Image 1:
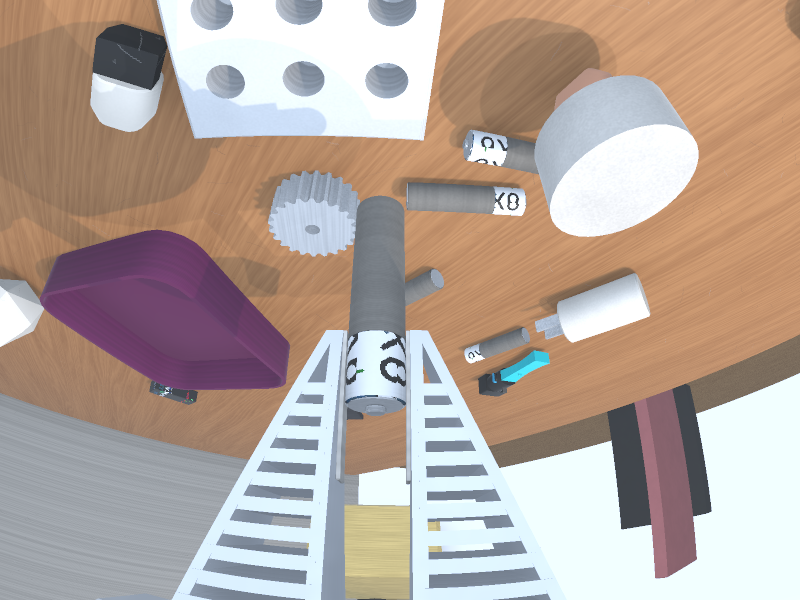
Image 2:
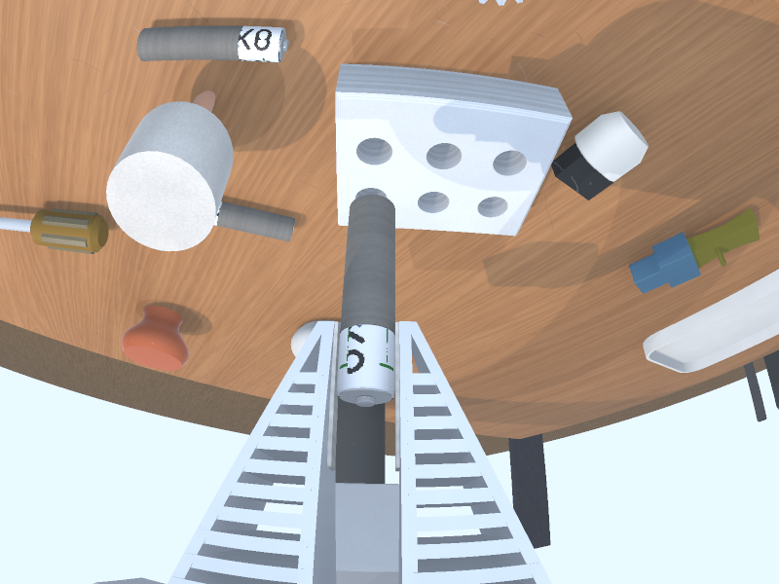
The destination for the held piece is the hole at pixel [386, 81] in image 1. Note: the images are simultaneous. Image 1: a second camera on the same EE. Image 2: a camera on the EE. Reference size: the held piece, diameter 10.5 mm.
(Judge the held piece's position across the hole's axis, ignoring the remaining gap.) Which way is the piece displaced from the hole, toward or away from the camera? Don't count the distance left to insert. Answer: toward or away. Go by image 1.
away
